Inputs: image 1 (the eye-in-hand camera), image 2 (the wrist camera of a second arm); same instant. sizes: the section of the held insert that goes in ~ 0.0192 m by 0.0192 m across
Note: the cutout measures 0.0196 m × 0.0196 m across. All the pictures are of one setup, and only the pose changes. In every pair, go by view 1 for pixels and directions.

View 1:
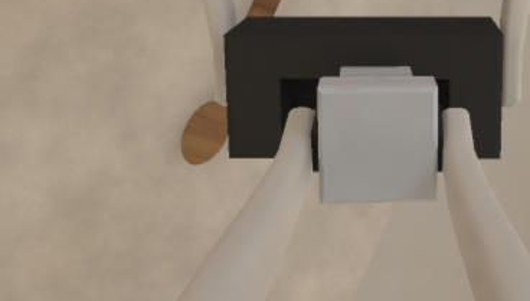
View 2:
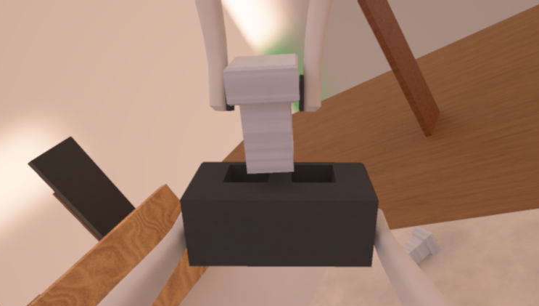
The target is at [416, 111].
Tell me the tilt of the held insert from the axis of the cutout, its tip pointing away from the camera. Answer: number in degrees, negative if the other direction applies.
1.6
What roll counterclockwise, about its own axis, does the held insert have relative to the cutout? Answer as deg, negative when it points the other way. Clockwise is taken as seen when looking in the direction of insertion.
0.0
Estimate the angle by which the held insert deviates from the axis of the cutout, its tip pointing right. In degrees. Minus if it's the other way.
-3.0
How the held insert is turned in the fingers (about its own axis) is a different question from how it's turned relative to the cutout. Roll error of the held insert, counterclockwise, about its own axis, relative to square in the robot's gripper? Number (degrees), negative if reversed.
0.0
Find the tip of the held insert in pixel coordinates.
[375, 100]

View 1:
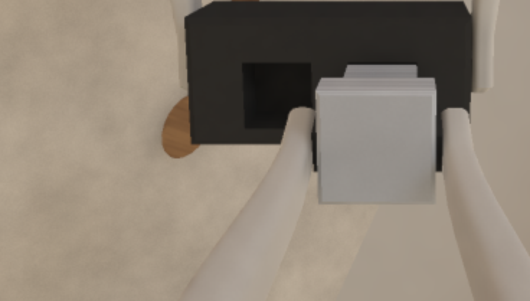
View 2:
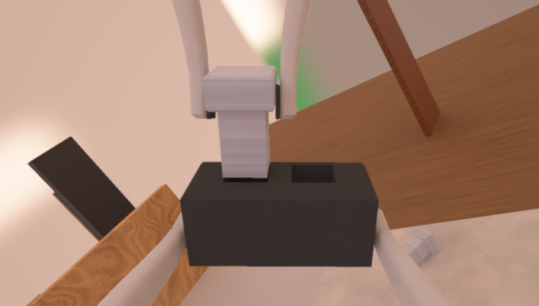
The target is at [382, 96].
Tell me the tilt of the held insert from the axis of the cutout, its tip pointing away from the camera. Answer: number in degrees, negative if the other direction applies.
0.0
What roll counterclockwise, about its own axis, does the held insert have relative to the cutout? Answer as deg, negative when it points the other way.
0.0
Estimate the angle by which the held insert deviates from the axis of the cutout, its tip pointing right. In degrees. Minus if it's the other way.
0.0
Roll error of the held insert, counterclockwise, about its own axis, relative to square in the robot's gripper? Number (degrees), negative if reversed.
0.0
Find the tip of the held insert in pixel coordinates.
[382, 98]

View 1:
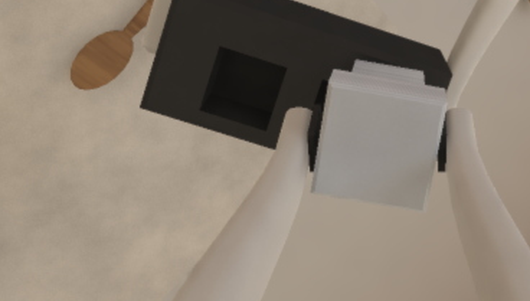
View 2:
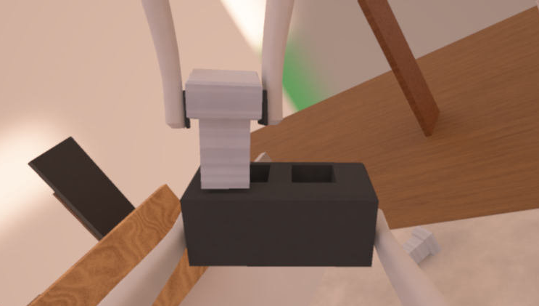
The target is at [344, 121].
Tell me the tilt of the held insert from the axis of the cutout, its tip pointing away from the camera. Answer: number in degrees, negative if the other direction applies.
0.9
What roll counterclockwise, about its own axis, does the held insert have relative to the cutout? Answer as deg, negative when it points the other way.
9.3
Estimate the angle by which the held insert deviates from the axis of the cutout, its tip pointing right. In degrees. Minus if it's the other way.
3.6
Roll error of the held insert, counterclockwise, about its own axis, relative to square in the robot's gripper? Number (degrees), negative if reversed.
-10.1
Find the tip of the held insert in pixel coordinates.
[383, 98]
